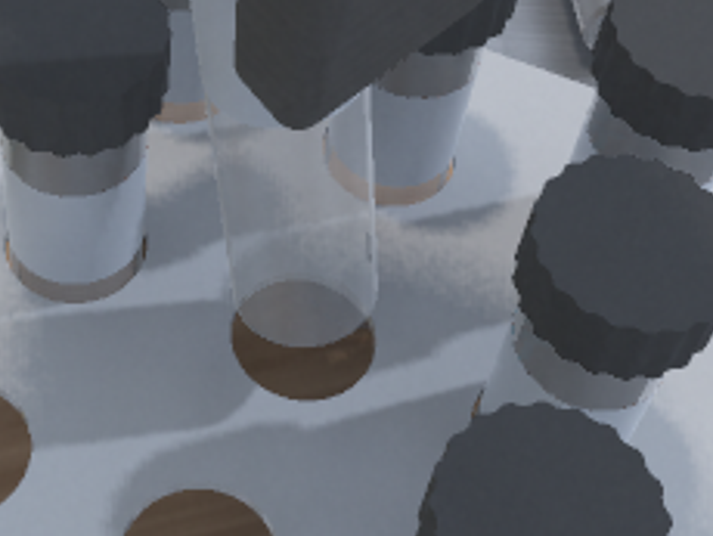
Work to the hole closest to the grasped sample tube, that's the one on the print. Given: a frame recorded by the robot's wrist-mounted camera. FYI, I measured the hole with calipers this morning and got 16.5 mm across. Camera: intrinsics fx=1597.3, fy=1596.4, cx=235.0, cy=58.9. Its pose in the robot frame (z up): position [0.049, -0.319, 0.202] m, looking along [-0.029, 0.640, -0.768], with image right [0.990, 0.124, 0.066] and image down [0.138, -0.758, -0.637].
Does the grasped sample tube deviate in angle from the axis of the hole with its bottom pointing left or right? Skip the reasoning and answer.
Right
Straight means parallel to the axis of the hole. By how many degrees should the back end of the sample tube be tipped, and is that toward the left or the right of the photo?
10°, toward the right.
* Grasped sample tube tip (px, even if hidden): (305, 293)
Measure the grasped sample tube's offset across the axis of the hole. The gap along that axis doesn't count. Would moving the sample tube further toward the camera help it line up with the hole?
No
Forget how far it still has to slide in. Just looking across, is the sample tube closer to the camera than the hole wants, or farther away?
closer
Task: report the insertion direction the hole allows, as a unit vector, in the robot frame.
[0.00, 0.00, -1.00]
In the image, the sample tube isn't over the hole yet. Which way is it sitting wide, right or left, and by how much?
Left, 0.6 mm
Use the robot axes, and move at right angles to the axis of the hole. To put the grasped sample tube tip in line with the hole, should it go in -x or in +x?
+x
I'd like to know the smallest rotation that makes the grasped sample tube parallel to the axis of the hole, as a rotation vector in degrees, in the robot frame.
[5, 9, 0]
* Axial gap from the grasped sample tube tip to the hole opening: 10.1 mm
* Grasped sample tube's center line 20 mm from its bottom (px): (294, 168)
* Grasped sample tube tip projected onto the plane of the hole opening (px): (296, 340)
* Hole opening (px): (303, 334)
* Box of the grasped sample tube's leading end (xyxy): [240, 242, 370, 346]
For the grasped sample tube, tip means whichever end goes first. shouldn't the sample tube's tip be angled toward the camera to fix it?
no
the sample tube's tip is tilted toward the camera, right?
yes
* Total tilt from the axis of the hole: 11 degrees
